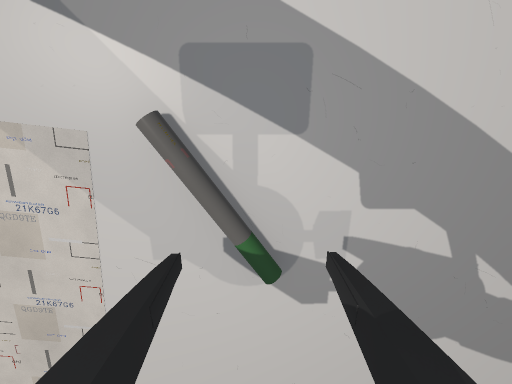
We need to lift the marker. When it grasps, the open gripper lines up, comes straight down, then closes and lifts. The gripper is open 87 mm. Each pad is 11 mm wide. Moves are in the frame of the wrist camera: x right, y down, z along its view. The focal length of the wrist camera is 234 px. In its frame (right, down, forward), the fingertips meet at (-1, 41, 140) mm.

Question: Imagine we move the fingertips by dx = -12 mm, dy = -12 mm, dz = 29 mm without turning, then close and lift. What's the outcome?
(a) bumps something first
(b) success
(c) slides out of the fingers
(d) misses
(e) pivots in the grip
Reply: b

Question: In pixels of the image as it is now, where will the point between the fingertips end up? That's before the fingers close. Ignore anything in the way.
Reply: (237, 231)

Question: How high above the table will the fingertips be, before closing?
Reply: 6 mm

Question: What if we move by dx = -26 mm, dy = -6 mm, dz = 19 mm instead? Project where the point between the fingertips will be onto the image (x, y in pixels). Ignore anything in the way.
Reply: (216, 243)

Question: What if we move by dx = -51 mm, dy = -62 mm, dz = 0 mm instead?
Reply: (169, 156)

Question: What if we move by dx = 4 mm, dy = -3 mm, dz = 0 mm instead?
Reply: (260, 254)

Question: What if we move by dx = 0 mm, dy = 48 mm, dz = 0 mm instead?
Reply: (253, 338)

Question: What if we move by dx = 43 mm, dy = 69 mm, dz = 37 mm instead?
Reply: (311, 336)

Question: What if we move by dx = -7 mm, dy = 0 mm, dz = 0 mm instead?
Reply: (242, 259)
